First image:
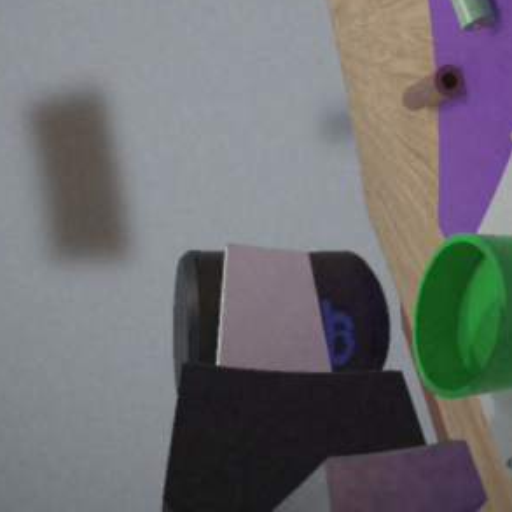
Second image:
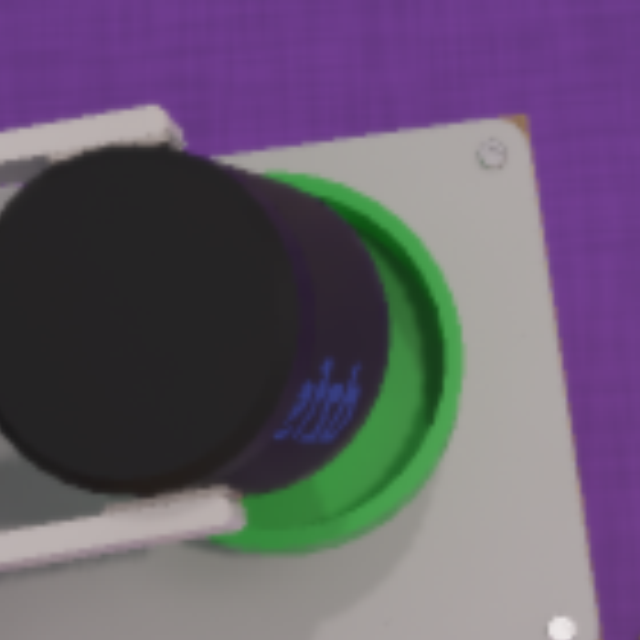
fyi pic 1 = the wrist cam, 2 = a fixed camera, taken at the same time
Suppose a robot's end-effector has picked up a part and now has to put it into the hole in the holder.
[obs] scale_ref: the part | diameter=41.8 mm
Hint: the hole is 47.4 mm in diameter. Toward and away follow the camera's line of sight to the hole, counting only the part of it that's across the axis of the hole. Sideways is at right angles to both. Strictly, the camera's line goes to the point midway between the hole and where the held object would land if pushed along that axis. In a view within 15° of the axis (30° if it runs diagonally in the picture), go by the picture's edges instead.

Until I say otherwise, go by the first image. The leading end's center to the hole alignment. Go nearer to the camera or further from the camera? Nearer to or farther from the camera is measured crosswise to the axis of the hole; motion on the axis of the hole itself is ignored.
further
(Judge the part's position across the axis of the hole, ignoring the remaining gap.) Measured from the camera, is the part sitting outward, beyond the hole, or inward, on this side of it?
Inward
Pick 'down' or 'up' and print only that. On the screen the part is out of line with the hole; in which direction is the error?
down
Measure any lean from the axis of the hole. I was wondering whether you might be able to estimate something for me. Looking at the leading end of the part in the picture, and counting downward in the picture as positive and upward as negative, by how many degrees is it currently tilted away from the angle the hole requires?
-10°
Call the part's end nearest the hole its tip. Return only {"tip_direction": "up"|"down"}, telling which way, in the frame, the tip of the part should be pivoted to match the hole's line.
{"tip_direction": "down"}
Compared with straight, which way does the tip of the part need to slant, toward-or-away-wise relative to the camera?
Toward the camera
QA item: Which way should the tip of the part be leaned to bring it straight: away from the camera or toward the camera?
The tip should be leaned 10° toward the camera.
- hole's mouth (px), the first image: (451, 316)
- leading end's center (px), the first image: (351, 323)
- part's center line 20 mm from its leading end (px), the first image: (281, 330)
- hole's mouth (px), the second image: (274, 359)
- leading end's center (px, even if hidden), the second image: (238, 336)
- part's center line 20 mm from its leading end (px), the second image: (191, 329)
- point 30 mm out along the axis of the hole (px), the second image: (265, 337)
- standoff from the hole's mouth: 33.5 mm
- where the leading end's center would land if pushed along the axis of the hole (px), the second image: (251, 361)
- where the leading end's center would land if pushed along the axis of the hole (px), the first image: (454, 324)
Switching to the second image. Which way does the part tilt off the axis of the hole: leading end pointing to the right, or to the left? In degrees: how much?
14° right
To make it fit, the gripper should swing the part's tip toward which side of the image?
Left
